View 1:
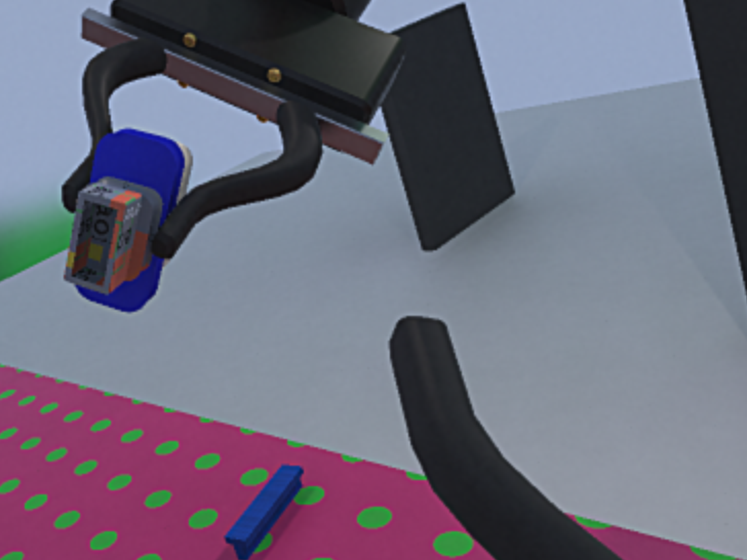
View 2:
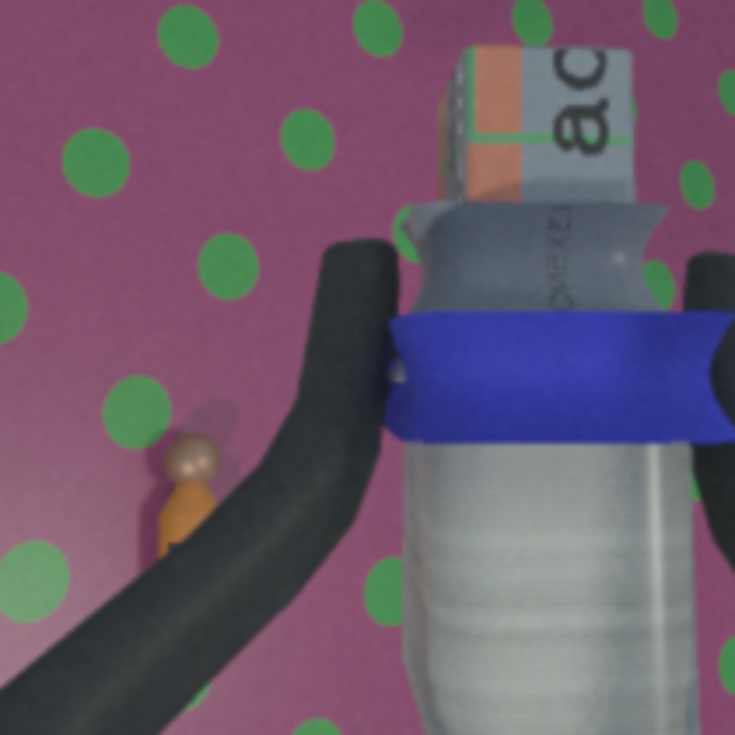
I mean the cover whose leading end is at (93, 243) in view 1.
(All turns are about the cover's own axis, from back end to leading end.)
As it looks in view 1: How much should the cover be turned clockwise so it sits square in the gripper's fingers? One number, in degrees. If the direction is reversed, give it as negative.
9.5
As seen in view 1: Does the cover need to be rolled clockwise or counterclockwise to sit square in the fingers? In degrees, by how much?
Clockwise, 9.5°
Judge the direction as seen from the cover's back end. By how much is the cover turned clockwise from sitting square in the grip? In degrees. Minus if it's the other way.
9.5
